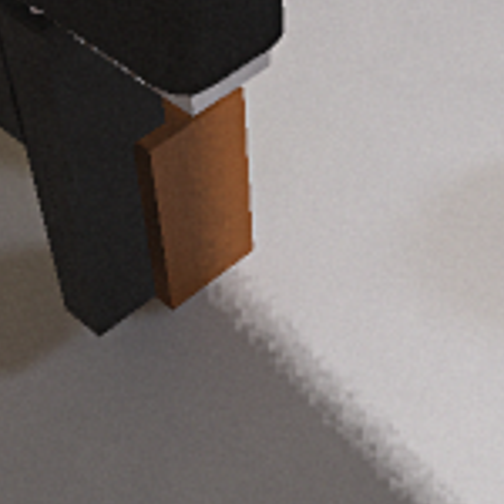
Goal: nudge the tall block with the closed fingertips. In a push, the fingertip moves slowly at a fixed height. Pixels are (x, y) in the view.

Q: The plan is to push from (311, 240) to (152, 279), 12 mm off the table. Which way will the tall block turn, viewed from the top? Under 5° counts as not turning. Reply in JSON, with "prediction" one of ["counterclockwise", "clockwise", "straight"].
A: {"prediction": "clockwise"}
